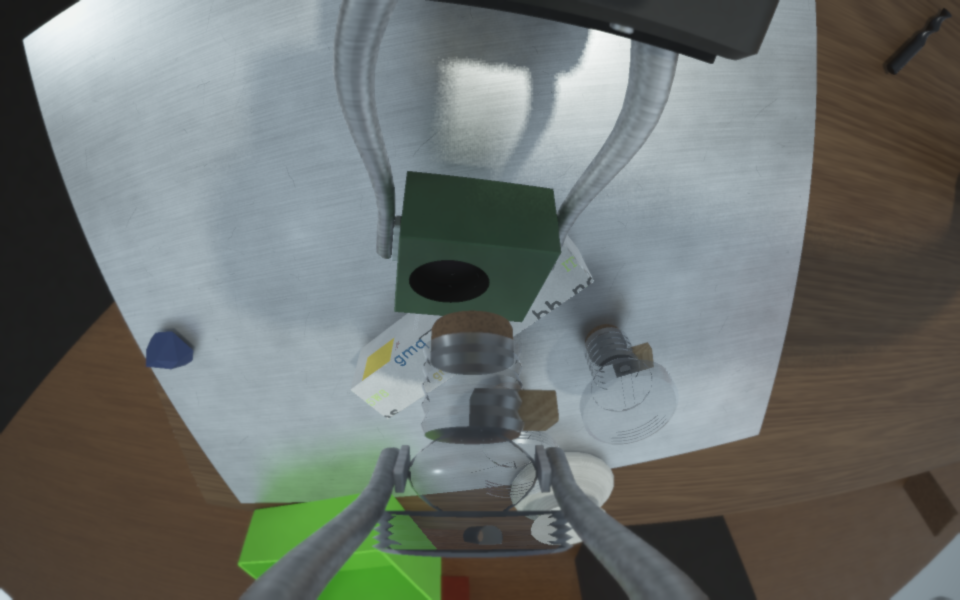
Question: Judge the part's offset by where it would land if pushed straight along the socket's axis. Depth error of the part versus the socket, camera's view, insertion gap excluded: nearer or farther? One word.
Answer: nearer
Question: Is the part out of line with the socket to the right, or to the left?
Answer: right
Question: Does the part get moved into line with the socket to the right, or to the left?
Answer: left
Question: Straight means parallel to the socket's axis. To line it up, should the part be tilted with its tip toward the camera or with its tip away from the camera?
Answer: Tilt it 3° with its tip away from the camera.
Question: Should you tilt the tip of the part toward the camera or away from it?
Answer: away
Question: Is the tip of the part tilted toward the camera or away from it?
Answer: toward
